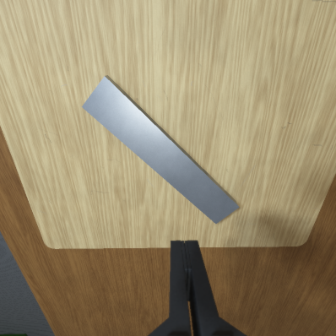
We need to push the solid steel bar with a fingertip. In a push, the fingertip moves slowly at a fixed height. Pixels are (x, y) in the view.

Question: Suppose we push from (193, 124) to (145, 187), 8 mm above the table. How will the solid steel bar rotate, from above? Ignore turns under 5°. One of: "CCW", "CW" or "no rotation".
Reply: CCW
